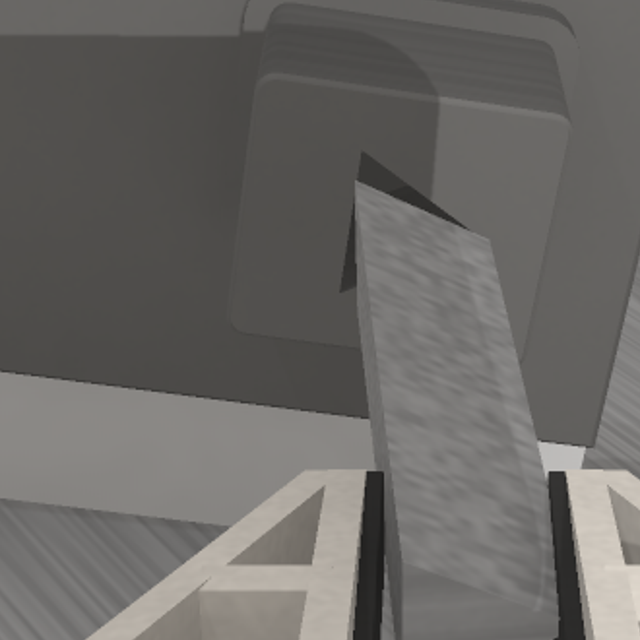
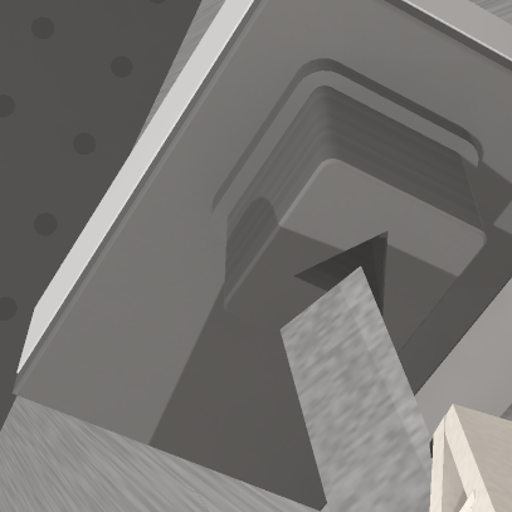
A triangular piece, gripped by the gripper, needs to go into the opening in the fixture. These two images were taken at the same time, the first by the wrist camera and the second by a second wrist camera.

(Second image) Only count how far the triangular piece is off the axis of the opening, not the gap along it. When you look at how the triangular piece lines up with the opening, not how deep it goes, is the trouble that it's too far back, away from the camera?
No

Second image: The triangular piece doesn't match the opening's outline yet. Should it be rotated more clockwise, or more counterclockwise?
It should be rotated more clockwise.

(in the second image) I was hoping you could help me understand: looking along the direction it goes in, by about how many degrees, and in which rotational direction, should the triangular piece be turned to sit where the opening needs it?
9° clockwise

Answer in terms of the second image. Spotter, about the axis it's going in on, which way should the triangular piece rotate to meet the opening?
Clockwise

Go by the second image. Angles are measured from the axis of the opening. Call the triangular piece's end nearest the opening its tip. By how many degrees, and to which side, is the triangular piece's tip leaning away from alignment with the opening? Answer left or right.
9 degrees, left

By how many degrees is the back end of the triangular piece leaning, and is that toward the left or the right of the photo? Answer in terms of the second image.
9°, toward the right.

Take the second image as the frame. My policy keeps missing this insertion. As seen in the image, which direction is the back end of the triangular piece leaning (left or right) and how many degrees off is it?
Right, 9 degrees

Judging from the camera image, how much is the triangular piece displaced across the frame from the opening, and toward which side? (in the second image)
2 mm toward the left

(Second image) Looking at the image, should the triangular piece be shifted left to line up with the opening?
No

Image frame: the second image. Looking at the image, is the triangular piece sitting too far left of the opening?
Yes
